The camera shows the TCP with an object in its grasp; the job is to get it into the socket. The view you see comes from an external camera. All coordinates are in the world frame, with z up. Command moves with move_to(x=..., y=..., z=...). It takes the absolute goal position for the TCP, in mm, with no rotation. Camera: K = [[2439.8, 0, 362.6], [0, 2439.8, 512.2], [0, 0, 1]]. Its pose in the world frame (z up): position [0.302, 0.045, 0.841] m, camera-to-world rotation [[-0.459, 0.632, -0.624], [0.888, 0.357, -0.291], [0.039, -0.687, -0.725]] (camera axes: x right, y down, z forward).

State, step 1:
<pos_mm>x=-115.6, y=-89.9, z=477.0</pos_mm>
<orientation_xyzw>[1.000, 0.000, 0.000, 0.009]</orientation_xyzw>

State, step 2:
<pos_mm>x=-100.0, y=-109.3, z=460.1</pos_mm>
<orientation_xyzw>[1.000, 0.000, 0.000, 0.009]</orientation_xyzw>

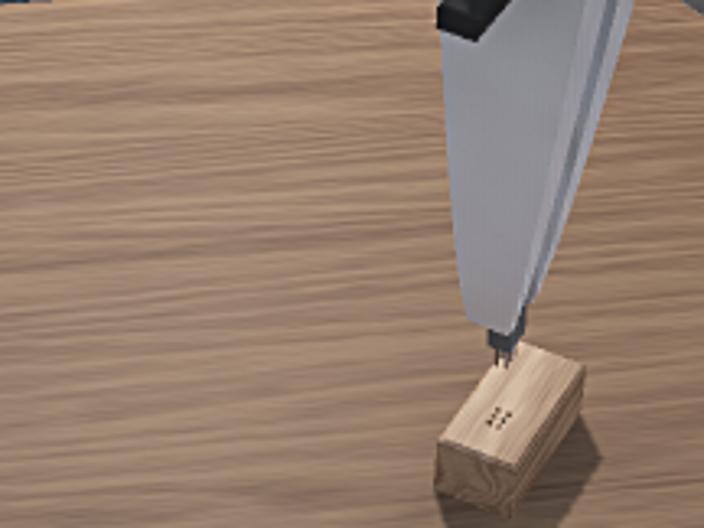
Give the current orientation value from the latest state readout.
[1.000, 0.000, 0.000, 0.009]
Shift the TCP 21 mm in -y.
move_to(x=-100.0, y=-130.3, z=460.1)
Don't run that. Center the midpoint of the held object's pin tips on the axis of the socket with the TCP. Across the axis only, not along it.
move_to(x=-100.6, y=-109.6, z=460.1)
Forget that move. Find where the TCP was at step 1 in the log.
x=-115.6, y=-89.9, z=477.0
